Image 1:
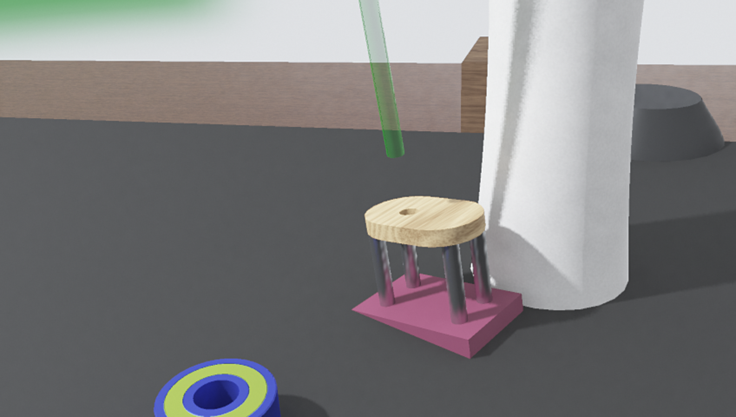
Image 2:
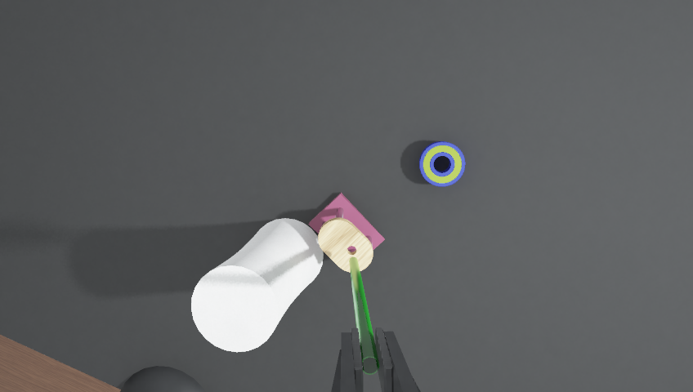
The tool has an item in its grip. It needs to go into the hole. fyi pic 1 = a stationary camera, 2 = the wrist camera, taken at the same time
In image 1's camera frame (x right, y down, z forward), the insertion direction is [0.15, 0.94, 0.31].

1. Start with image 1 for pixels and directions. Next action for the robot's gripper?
Tilt the item's rear end 10° farther from the camera, pivoting on its tip. Shift the item 1 mm right. Then push it straight in.
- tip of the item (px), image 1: [395, 154]
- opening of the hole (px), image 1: [408, 211]
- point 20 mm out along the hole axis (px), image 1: [399, 148]
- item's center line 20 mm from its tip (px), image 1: [384, 90]
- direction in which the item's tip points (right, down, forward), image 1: [0.18, 0.86, 0.48]
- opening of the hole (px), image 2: [351, 250]
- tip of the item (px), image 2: [353, 261]
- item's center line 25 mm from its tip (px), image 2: [354, 270]
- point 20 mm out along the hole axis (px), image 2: [351, 262]
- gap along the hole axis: 18 mm
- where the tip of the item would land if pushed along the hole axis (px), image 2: [353, 250]
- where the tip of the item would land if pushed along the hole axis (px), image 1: [404, 212]

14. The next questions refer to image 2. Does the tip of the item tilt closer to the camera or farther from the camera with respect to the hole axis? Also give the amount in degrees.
10° farther

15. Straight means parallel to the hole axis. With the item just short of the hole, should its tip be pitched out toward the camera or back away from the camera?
Out toward the camera
